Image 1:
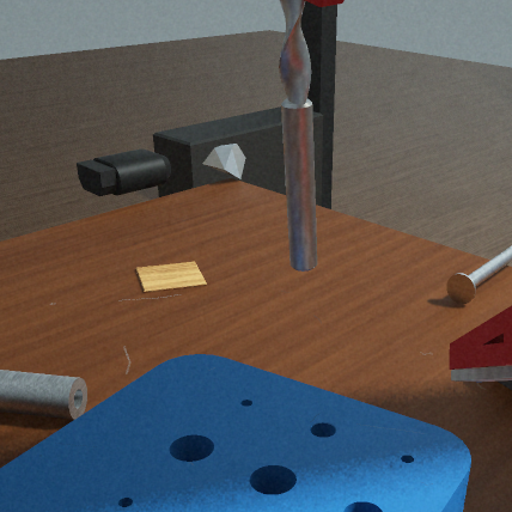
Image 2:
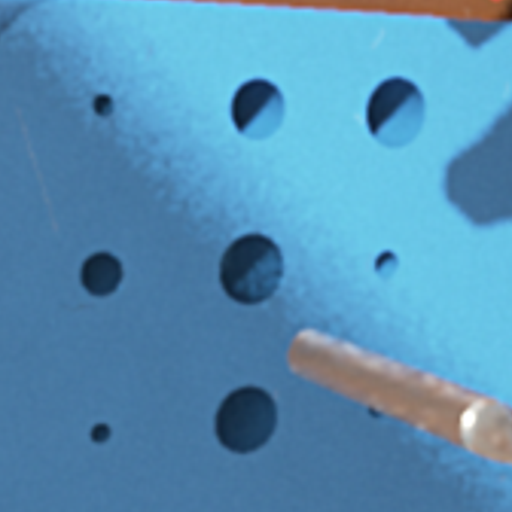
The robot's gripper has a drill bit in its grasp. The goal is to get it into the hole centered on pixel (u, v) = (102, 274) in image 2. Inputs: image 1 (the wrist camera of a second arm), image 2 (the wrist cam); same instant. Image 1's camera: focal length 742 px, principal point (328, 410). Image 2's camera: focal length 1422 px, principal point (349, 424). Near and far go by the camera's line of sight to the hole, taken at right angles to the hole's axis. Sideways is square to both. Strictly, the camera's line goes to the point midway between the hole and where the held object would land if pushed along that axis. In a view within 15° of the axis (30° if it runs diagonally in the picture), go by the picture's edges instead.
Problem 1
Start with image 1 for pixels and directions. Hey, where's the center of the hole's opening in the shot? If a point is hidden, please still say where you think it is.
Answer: (323, 429)
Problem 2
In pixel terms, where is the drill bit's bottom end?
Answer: (303, 266)
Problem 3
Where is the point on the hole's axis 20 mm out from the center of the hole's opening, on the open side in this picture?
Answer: (325, 352)
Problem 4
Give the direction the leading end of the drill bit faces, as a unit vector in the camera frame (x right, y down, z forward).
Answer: [0.02, 0.79, 0.61]
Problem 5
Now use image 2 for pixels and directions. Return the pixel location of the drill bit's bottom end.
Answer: (306, 352)
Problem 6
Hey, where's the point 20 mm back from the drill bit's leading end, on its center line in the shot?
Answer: (420, 399)
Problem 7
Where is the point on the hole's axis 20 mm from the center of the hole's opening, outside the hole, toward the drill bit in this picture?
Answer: (162, 304)
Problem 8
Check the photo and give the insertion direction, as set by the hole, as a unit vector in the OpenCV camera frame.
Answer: [-0.49, -0.26, 0.83]
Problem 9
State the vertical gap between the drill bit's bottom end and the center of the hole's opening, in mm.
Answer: 42 mm
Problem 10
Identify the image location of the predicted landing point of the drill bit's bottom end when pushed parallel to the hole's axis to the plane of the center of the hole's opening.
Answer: (156, 281)
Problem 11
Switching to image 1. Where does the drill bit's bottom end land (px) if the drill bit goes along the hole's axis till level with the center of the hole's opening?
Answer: (301, 444)
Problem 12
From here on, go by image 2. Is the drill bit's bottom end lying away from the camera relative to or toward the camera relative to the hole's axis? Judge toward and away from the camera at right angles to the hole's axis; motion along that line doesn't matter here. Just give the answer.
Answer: away
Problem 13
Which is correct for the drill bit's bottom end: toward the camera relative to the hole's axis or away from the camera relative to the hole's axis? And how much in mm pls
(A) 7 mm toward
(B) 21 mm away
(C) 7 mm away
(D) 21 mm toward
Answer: C
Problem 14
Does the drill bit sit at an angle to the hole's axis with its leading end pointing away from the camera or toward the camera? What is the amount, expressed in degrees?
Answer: toward, 5°
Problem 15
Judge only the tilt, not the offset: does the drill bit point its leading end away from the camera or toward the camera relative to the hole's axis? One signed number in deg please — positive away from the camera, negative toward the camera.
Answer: -5
